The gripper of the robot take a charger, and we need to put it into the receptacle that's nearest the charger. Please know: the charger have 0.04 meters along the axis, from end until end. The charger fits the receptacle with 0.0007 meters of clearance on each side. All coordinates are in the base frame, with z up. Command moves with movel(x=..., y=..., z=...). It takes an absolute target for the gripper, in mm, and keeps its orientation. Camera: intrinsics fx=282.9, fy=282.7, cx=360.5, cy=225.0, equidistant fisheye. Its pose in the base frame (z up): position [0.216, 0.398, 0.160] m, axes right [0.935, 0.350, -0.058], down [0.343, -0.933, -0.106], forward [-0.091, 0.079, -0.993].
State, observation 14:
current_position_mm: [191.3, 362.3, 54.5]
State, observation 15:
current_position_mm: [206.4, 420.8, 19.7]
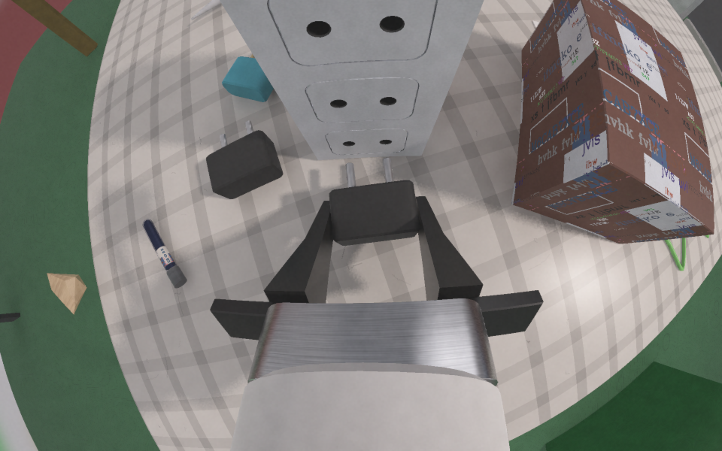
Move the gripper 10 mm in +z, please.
movel(x=206.4, y=420.8, z=29.7)

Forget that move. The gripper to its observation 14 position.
movel(x=191.3, y=362.3, z=54.5)
